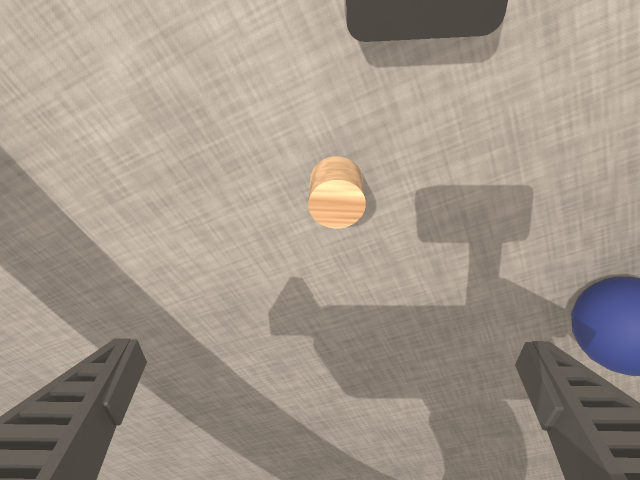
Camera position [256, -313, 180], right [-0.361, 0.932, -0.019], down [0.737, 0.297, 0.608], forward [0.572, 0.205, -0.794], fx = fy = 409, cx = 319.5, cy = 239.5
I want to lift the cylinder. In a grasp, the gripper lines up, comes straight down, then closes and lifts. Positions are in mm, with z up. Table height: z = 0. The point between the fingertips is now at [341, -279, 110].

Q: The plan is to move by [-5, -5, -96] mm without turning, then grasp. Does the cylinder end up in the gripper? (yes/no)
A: no

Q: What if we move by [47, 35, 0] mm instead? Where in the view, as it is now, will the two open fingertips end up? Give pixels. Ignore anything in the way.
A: [226, 450] and [515, 453]

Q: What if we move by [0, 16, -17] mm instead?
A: [215, 319] and [543, 321]
